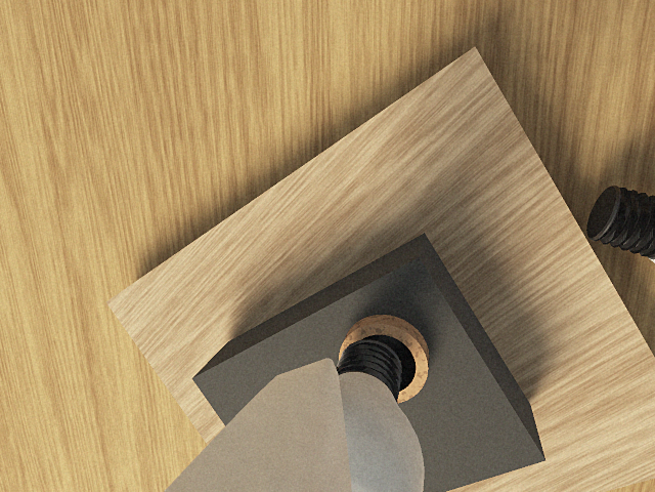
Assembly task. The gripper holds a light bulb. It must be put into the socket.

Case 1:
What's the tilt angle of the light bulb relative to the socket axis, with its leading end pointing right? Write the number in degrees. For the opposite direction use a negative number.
-0.2
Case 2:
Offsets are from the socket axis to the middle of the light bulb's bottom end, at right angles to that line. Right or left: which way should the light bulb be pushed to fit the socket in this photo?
It should be pushed to the right.
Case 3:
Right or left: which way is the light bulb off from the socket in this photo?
It's off to the left.
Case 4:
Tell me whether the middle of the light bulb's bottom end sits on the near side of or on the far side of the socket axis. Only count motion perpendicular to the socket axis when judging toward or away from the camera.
Near side
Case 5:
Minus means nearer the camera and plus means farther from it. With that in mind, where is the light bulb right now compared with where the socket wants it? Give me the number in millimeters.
-1 mm
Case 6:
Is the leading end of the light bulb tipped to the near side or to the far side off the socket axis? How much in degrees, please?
Far side, 0.3°
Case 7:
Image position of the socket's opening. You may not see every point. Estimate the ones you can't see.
(382, 364)
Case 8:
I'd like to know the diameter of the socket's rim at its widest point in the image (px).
68 px
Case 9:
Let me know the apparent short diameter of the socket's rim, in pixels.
57 px
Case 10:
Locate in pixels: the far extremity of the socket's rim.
(374, 391)
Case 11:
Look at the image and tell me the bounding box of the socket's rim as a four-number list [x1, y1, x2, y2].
[349, 334, 415, 394]
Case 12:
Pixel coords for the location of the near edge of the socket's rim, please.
(390, 336)
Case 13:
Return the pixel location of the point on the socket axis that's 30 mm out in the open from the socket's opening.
(361, 438)
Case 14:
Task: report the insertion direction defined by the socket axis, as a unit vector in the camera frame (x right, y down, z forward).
[0.26, -0.27, 0.93]
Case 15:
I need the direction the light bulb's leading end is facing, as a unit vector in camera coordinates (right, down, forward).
[0.25, -0.27, 0.93]
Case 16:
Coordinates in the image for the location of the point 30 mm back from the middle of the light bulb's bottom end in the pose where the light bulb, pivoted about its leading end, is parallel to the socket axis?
(346, 443)
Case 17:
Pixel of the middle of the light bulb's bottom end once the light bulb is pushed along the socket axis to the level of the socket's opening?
(373, 359)
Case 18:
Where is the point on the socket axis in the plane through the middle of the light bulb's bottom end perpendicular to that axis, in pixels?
(380, 372)
